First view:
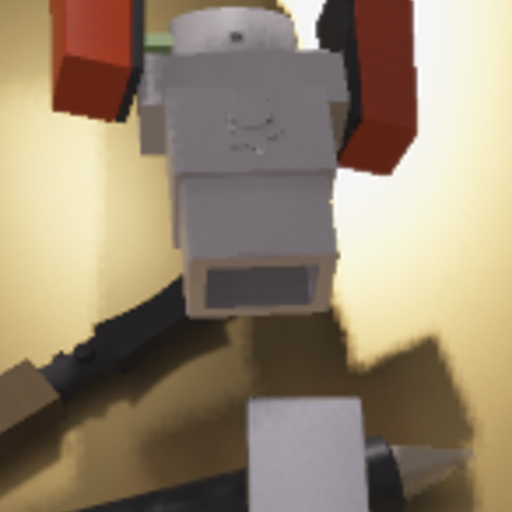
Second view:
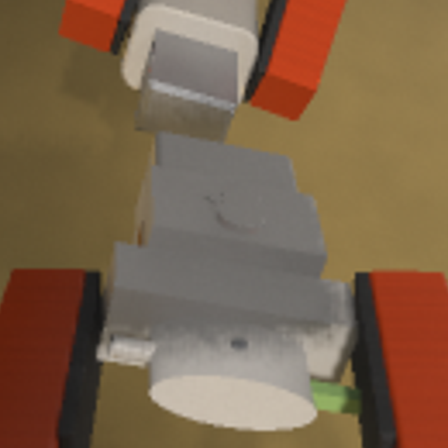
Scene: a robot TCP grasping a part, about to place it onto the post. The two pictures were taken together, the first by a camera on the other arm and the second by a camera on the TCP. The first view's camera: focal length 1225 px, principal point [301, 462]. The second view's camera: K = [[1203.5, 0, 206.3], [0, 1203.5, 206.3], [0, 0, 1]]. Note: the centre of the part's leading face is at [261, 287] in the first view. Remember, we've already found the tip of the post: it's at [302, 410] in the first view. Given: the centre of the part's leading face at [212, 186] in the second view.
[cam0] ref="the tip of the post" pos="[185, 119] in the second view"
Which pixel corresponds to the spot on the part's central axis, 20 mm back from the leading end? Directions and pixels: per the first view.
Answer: [248, 173]

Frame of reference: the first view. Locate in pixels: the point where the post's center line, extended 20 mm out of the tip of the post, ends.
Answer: [296, 285]

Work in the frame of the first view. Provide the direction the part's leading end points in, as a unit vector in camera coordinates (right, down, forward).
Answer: [0.11, 0.90, -0.41]

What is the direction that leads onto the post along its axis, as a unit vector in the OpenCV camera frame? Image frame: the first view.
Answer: [0.04, 0.91, -0.42]

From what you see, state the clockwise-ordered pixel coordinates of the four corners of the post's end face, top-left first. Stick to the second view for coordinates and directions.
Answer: [150, 84], [235, 108], [219, 153], [135, 131]

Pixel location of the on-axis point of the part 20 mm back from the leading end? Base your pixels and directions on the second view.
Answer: [220, 262]

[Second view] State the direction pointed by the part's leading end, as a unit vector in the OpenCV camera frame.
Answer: [-0.05, -0.53, 0.85]

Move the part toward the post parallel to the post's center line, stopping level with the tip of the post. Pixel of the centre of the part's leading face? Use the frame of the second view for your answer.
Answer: [214, 127]

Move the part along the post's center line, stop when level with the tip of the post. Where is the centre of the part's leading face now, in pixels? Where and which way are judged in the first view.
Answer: [265, 410]

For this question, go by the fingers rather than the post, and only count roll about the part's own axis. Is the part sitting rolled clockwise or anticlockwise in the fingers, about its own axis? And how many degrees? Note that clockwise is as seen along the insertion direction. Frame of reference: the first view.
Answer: 14 degrees clockwise

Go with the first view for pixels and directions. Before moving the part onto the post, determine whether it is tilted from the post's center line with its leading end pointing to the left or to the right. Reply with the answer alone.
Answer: right

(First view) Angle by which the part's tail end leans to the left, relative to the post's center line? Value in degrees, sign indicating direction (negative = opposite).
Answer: 4
